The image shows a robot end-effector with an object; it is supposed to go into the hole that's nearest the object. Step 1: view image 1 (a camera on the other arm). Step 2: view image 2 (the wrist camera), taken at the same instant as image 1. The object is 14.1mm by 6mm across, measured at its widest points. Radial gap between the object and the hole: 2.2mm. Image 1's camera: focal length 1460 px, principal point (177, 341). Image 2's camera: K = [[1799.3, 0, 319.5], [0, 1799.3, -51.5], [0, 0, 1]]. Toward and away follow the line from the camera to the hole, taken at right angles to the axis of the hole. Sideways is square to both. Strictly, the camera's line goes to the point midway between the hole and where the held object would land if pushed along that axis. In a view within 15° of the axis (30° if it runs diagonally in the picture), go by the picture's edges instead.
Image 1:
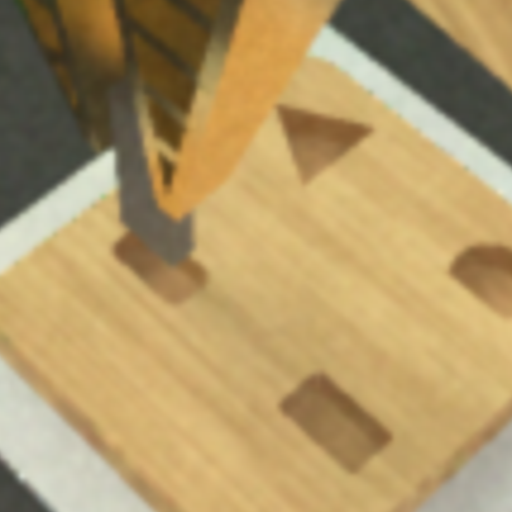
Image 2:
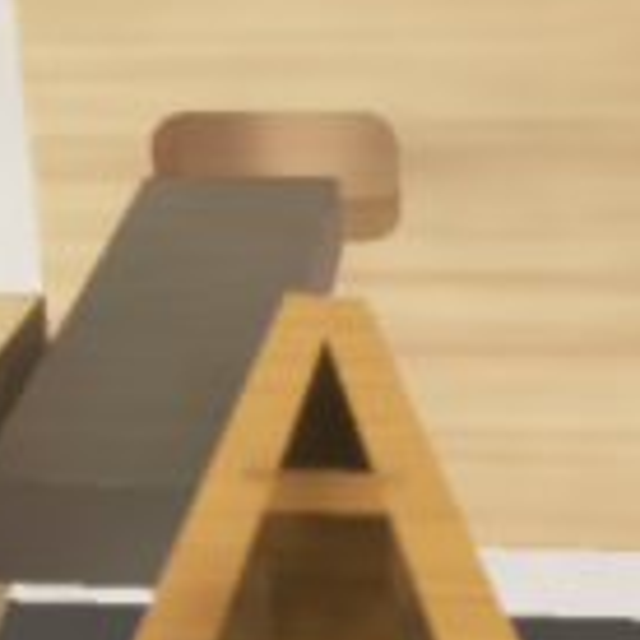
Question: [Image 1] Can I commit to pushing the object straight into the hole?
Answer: Yes. It's lined up and straight, so push it straight in.
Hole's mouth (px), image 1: (160, 262)
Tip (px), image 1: (157, 234)
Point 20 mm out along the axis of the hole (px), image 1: (159, 202)
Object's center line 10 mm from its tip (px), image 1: (155, 204)
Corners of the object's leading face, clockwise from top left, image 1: (119, 220), (143, 202), (196, 249), (171, 268)
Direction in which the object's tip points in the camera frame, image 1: [0.02, 0.48, 0.88]
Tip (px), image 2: (242, 216)
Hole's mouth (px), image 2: (275, 177)
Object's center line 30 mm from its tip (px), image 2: (144, 450)
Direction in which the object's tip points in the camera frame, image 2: [0.14, -0.29, 0.95]
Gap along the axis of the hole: 7.9 mm
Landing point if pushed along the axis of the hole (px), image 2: (260, 172)
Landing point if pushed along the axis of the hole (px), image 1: (157, 258)
